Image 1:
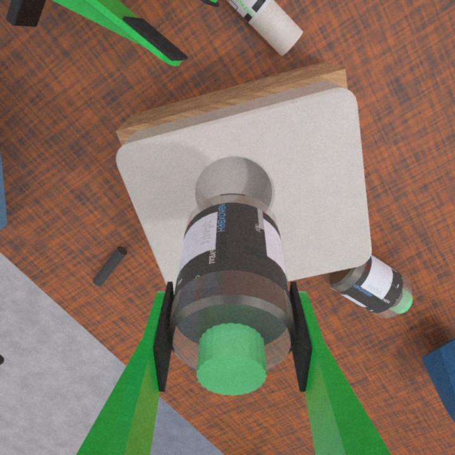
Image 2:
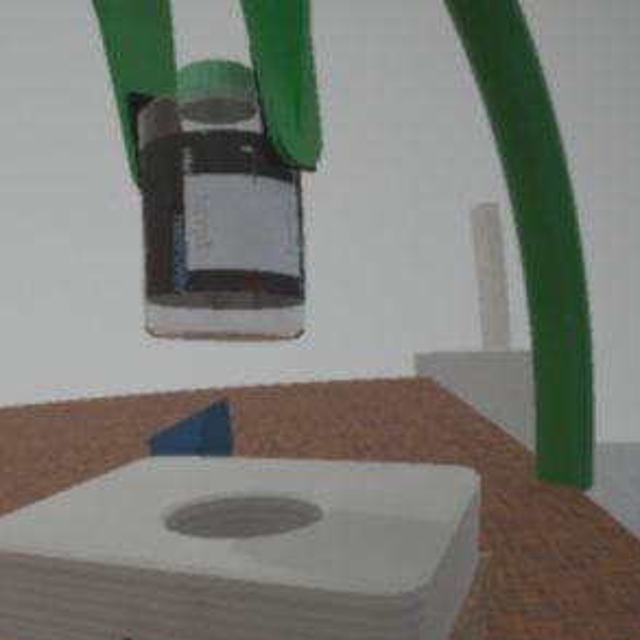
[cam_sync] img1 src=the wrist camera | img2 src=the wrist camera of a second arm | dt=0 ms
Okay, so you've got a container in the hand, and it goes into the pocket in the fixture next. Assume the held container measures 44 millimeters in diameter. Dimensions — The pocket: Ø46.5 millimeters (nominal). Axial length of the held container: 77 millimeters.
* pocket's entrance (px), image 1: [233, 195]
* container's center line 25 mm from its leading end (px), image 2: [223, 246]
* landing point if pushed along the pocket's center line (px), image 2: [240, 515]

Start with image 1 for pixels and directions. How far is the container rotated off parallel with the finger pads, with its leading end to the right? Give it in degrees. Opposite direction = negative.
1
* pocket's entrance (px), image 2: [243, 512]
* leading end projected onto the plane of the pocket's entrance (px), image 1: [231, 190]
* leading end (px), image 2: [225, 337]
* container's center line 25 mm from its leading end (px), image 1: [232, 265]
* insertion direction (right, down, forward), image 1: [0.00, -0.47, 0.88]
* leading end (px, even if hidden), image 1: [232, 230]

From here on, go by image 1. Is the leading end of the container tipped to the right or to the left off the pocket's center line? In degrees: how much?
right, 1°

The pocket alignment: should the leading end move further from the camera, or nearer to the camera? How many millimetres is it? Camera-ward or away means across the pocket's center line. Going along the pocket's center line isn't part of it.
further, 2.7 mm

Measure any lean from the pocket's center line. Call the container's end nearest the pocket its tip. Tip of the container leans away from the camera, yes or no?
No

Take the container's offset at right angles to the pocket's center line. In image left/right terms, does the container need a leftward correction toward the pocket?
No
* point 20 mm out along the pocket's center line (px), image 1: [234, 209]
